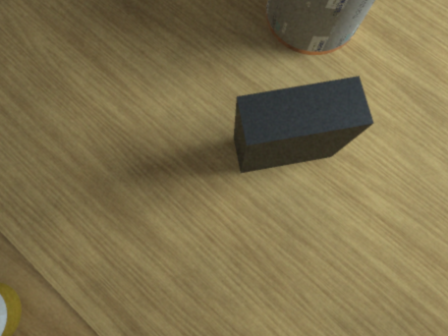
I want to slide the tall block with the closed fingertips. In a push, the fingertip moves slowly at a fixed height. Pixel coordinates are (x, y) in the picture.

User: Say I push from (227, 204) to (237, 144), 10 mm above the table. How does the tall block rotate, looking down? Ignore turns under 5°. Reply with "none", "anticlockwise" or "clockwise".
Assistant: clockwise
